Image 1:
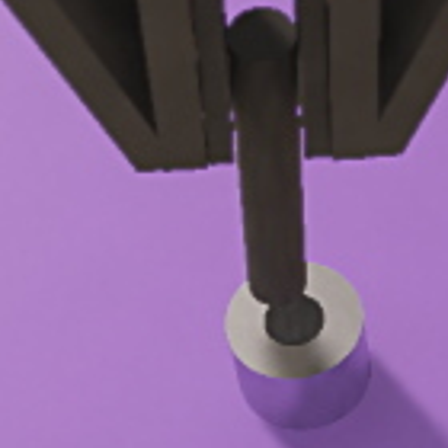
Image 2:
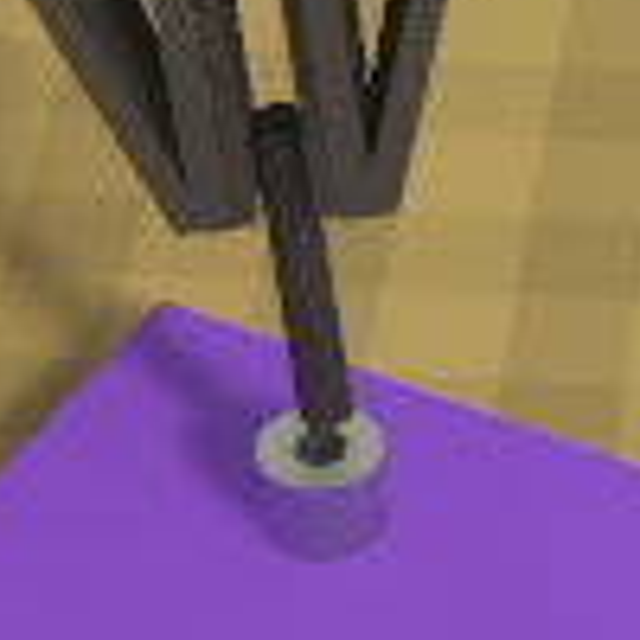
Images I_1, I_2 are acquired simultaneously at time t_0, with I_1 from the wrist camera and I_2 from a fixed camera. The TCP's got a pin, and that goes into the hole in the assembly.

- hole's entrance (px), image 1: (294, 319)
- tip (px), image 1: (277, 281)
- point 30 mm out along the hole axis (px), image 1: (242, 62)
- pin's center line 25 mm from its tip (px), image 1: (263, 64)
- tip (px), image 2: (326, 411)
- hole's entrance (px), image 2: (319, 447)
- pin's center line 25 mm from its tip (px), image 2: (282, 152)
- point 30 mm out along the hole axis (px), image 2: (298, 138)
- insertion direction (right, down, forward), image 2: [-0.02, 0.78, 0.63]
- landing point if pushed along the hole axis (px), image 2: (329, 452)
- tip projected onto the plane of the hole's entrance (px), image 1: (283, 312)
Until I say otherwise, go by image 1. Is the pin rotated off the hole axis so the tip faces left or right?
left
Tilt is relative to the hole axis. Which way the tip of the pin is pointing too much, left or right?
It points too much to the left.
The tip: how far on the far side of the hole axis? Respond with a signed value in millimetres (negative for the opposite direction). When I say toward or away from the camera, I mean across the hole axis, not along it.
1
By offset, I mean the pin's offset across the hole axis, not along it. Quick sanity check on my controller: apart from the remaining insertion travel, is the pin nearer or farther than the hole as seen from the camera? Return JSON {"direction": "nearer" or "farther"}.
{"direction": "farther"}
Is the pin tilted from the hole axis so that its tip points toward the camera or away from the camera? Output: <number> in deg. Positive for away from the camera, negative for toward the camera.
1
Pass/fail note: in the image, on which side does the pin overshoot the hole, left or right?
Left
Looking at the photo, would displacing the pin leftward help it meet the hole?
No
